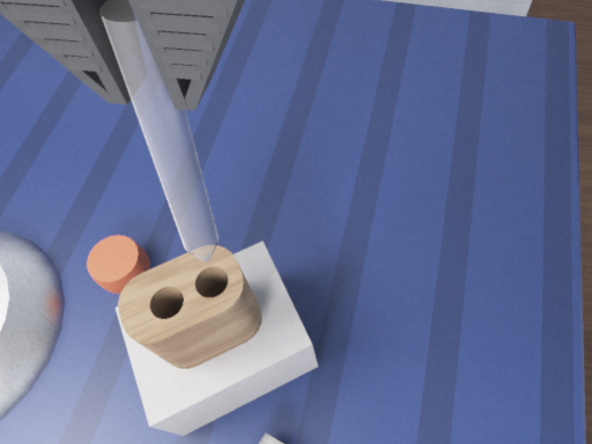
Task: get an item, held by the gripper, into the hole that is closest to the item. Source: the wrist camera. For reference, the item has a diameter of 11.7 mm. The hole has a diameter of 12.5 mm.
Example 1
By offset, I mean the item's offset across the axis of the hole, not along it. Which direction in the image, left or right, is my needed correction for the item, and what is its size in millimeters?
Left, 1.1 mm
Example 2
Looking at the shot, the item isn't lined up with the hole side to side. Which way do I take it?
Left
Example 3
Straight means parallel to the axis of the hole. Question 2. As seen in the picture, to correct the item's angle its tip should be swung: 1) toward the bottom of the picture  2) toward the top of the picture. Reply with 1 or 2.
2
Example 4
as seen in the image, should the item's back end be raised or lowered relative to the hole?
it should be lowered.
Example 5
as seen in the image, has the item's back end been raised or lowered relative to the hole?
it's been raised.
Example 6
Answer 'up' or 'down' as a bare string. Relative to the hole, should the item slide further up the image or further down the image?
down
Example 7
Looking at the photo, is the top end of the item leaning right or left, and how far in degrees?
Right, 3.2°
